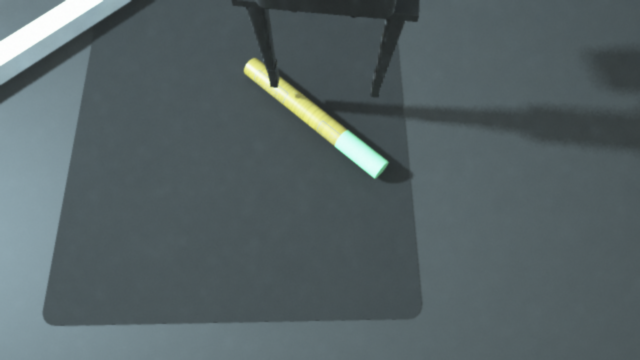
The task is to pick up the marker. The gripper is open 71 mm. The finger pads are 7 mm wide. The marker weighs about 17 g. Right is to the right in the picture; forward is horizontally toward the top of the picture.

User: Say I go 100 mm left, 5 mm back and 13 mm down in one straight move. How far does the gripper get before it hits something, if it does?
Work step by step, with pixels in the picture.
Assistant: Path of the gripper's tip: (324, 87) to (197, 101)
Height above the table: 28 mm to 16 mm
Nothing is in the way.
Answer: All the way
